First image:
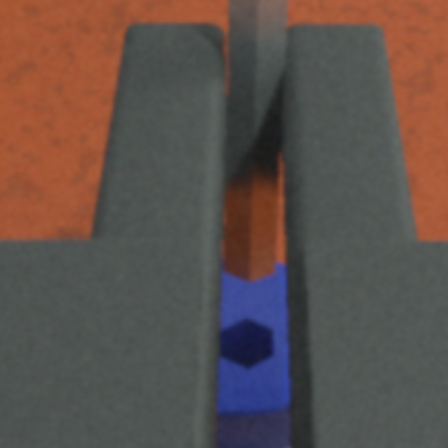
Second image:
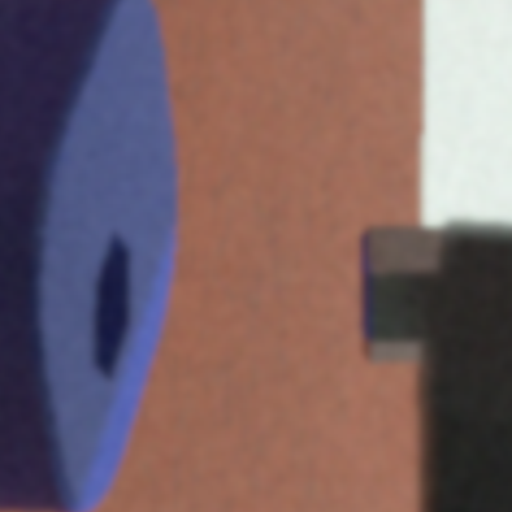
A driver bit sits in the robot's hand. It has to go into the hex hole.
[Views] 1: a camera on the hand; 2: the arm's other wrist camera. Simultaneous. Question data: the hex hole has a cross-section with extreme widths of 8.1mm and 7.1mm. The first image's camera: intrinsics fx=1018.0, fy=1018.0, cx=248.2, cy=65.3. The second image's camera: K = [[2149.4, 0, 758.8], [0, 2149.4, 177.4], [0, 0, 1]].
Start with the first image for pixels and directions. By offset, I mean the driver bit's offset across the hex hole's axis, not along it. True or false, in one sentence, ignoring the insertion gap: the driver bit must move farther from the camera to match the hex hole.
False, it must not move farther from the camera.

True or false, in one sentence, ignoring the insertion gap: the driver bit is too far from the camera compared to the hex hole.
True, it is too far from the camera.

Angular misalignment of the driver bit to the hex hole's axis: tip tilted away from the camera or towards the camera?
Towards

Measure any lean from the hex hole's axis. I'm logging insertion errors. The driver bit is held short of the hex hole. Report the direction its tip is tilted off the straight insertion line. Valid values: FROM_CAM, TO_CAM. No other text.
TO_CAM

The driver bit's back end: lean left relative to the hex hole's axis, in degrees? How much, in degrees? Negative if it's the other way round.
-1

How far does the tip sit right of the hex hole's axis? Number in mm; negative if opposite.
0.3

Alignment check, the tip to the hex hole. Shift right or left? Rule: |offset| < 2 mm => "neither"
neither
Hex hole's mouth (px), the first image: [247, 342]
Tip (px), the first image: [249, 266]
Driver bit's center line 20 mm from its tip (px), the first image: [253, 131]
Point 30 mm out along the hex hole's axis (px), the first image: [246, 178]
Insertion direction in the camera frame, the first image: [0.00, 0.78, 0.62]
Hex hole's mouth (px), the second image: [112, 306]
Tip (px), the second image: [361, 295]
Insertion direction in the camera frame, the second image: [-1.00, -0.07, -0.05]
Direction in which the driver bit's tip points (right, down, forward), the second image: [-0.98, 0.01, -0.19]
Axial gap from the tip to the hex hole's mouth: 12.2 mm
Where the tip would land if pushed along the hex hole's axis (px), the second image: [124, 279]
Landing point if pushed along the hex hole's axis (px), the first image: [249, 327]
